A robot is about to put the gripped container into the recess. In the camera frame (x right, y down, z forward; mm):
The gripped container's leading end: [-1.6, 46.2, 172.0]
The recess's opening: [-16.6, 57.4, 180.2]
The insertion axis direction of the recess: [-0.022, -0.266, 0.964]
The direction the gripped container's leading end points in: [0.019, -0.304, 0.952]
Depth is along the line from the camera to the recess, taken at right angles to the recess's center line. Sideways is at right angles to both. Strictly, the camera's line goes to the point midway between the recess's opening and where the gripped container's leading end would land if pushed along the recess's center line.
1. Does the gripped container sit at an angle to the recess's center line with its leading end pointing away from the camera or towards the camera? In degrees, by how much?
2 degrees towards
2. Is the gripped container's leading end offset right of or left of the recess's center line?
Right
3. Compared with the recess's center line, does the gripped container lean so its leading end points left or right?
Right
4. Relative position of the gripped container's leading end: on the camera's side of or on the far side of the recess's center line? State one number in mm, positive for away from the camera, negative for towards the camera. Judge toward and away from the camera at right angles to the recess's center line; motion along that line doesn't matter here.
-14
